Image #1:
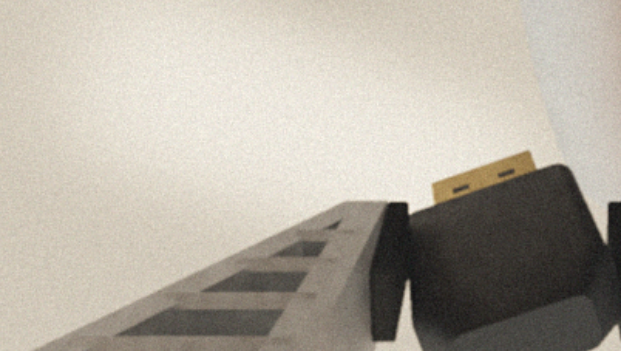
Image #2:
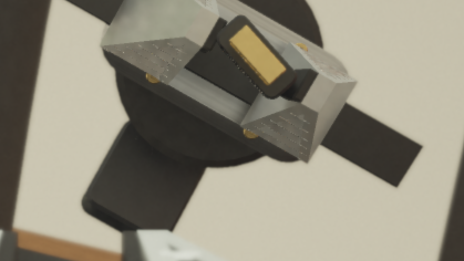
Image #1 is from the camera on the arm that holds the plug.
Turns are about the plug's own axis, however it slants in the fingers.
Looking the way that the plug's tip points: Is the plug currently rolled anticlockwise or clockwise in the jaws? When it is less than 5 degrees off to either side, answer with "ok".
Anticlockwise

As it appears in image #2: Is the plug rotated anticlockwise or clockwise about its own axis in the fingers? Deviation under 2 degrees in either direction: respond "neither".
Clockwise

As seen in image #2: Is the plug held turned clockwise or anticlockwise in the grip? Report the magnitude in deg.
Clockwise, 18 degrees

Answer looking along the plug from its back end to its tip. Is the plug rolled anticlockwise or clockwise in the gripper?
Anticlockwise
